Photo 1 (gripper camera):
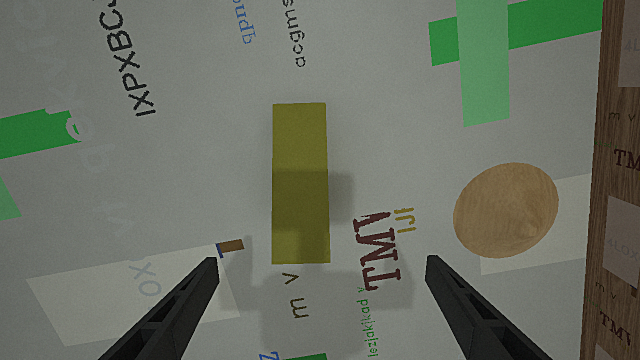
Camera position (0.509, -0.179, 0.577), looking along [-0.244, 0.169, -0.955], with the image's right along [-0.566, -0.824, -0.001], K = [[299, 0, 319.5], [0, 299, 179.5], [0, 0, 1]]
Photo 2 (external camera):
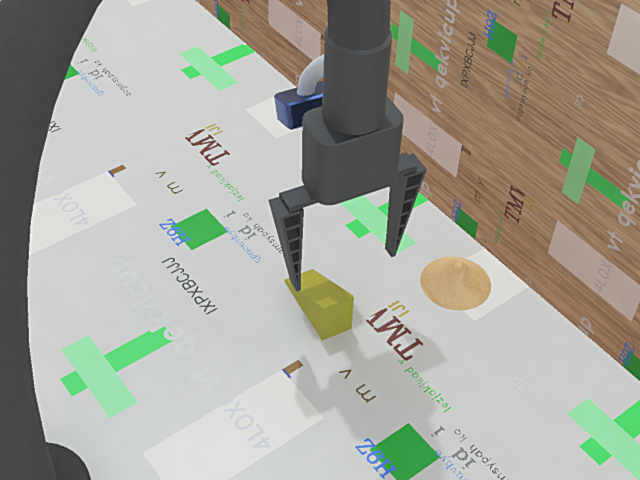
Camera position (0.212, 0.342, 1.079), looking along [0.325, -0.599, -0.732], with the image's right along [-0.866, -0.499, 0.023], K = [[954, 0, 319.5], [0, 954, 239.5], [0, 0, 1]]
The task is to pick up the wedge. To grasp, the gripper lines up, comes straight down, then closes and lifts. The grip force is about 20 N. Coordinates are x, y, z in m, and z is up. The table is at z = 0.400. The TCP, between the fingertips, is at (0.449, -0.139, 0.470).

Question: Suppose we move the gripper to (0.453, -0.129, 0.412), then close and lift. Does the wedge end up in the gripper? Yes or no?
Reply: Yes

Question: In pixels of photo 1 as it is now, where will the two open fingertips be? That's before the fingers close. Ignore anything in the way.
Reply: (234, 216) and (376, 215)
